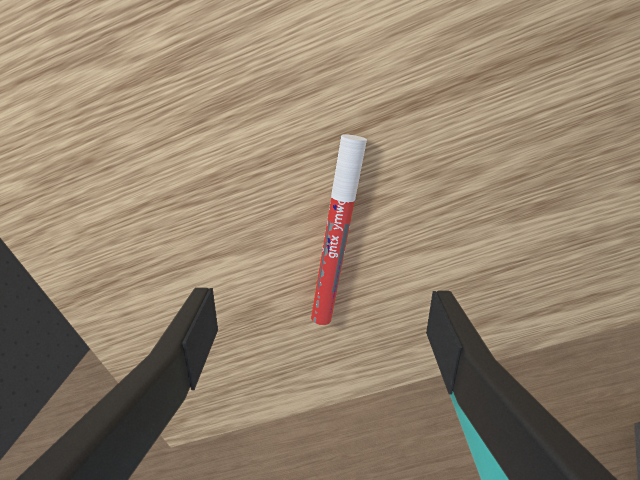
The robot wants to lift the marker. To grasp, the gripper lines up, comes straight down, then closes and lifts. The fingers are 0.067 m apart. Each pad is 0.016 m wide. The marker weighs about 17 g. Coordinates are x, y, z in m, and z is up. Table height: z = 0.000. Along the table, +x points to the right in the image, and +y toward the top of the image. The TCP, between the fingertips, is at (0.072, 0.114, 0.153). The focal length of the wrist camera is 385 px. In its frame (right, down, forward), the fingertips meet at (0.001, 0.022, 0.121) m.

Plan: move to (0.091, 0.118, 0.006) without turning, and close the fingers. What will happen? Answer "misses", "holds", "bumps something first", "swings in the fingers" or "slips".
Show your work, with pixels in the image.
Open fingertips: (303, 172) and (405, 173)
Their height above the table: 0.006 m
Way in: clear.
The fingers overlap it by 0.010 m from their tips.
Width at the pads: 0.018 m
Once gripped, the pads press on it head-on.
Weight: about 17 g
Center of mass: (335, 237), 0.046 m horizontally from the middle of where it's gripped
The pads can hold that.
Answer: holds

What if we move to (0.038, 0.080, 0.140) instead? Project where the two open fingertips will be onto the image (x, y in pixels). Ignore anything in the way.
(147, 363) and (321, 365)

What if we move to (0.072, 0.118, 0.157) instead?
(211, 308) and (433, 311)

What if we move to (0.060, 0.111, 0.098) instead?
(222, 242) and (372, 244)

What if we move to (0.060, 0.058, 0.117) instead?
(224, 364) and (369, 366)
